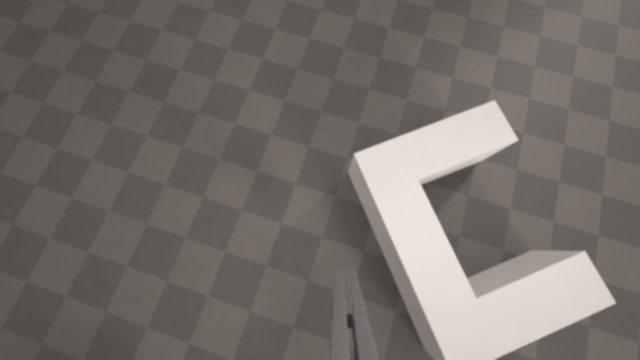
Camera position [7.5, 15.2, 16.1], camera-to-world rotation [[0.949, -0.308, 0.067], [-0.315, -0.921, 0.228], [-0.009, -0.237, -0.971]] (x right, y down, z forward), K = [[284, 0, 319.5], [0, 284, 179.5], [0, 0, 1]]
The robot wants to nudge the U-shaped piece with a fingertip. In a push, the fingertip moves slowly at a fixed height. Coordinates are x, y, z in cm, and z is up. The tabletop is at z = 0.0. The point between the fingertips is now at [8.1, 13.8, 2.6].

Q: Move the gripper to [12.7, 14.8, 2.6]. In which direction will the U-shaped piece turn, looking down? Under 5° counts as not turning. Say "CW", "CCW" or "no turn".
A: CW

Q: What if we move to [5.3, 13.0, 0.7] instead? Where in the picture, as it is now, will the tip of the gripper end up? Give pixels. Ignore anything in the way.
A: [294, 306]
